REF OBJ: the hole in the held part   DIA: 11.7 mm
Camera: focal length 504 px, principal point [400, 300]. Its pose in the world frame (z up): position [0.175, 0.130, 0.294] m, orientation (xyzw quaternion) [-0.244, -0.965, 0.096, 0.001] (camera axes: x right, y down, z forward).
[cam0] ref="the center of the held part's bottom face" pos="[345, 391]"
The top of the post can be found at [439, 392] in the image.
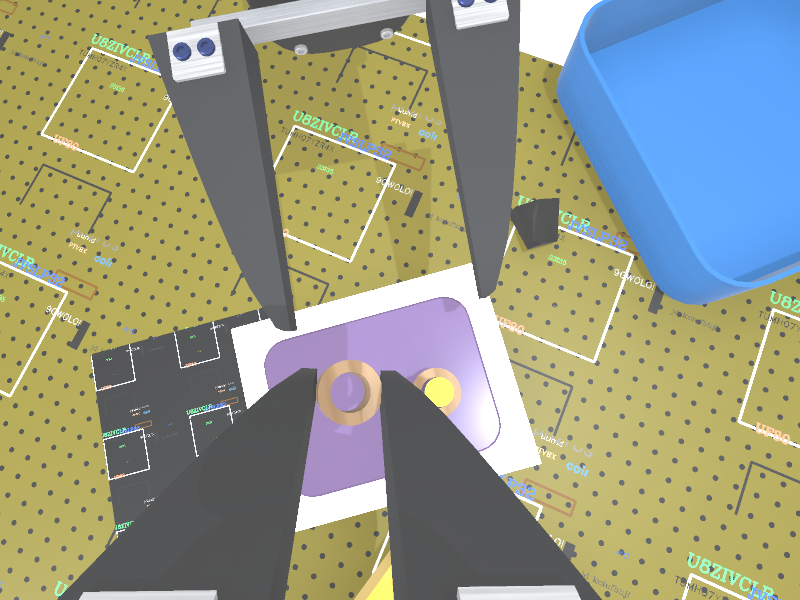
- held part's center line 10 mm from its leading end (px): [349, 392]
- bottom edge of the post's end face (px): [439, 406]
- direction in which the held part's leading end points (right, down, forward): [-0.22, 0.16, 0.96]
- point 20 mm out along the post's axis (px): [441, 391]
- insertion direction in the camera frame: [0.05, 0.19, 0.98]
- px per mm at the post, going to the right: 3.2
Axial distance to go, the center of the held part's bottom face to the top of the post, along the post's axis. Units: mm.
Unclear when looking along the axis: roughly 0 to 14 mm. A side view would help.
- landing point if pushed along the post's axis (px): [347, 391]
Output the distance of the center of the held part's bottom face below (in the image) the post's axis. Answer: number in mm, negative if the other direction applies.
-0.1
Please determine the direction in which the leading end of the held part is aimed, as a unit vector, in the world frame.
[0.23, -0.15, -0.96]
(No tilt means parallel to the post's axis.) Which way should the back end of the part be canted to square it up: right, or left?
It should be canted left.
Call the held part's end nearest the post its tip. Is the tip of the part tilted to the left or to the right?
The tip is tilted to the left.
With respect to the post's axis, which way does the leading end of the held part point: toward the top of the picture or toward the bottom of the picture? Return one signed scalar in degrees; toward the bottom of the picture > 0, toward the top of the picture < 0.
-1
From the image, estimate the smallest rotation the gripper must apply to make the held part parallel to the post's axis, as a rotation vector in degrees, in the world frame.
[8, 13, 0]
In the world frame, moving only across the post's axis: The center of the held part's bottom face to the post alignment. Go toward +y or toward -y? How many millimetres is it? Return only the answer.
13.8 mm +y
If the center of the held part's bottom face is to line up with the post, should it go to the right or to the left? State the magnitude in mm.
29.0 mm right
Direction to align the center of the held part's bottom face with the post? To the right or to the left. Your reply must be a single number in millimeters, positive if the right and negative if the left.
29.0
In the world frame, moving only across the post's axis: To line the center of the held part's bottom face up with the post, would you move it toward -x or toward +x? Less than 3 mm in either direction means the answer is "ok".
-x
